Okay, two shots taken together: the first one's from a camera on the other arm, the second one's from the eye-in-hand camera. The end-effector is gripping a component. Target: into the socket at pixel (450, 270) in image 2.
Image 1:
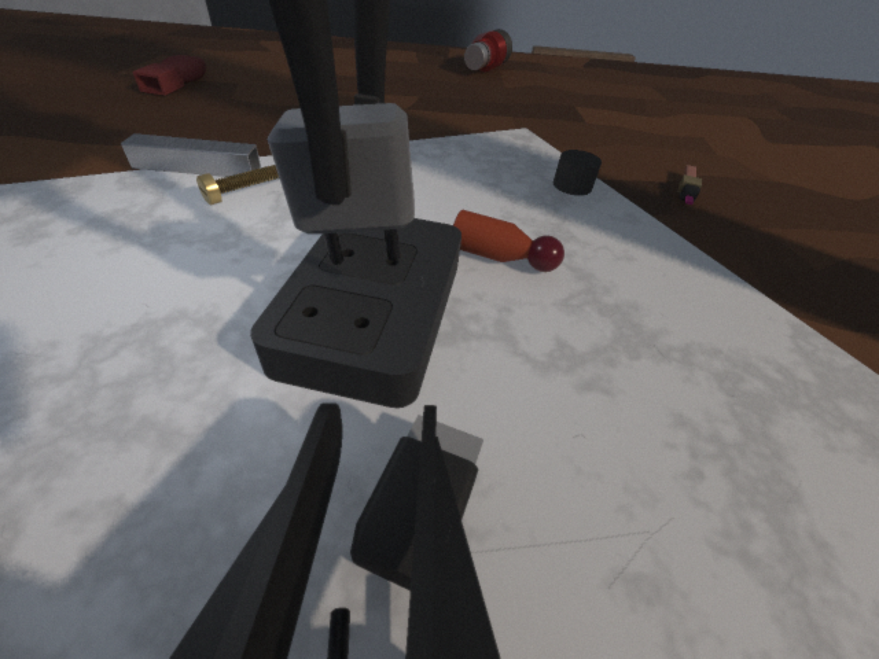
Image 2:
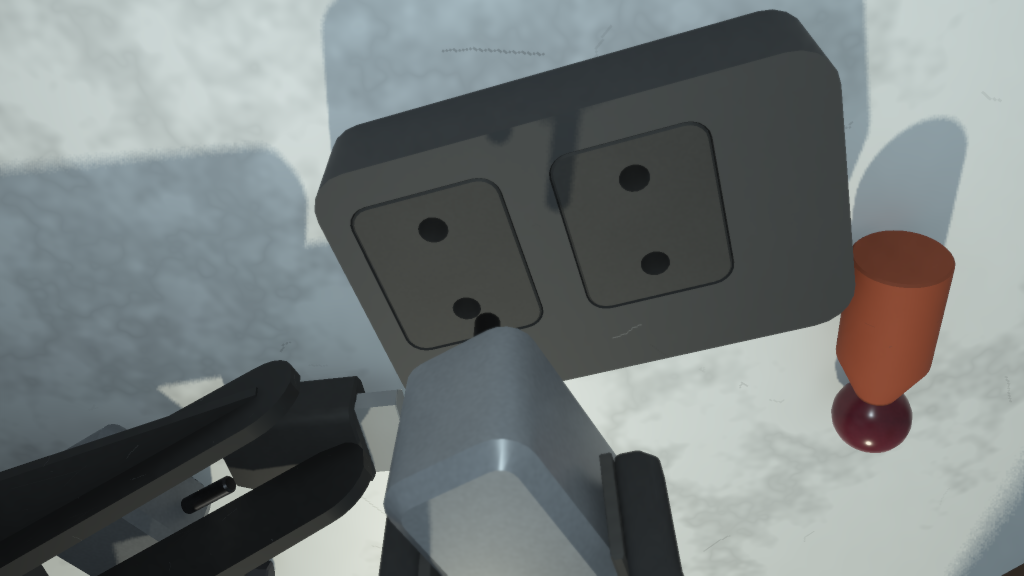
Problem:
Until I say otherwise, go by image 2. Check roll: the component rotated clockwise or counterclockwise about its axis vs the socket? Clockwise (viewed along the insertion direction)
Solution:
Counterclockwise
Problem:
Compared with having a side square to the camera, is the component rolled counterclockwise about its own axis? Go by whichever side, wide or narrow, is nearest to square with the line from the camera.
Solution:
Yes
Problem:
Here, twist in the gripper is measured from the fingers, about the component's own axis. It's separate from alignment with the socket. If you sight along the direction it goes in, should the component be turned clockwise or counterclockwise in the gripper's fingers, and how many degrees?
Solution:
Clockwise, 15 degrees
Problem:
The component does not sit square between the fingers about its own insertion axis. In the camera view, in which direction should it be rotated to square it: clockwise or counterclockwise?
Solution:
Clockwise
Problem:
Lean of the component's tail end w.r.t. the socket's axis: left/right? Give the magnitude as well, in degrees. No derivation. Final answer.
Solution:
Left, 1°
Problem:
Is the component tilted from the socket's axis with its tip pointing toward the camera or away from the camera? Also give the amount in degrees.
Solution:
Away, 7°
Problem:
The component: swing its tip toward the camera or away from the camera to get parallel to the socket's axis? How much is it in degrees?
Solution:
Toward, 7°
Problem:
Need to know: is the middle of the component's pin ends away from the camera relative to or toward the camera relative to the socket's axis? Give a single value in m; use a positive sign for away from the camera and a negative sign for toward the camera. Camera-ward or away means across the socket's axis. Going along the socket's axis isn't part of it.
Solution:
0.0046
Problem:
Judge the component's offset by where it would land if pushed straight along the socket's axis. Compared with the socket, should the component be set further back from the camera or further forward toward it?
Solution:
Further forward
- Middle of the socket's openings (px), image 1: (335, 317)
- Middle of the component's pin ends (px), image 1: (366, 260)
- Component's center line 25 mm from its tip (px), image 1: (352, 188)
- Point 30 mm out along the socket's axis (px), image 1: (325, 245)
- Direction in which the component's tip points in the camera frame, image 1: [0.04, 0.73, 0.68]
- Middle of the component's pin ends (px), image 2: (517, 361)
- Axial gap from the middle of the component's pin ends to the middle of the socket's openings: 0.0194 m
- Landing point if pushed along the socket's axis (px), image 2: (516, 292)
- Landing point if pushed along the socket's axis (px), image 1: (368, 303)
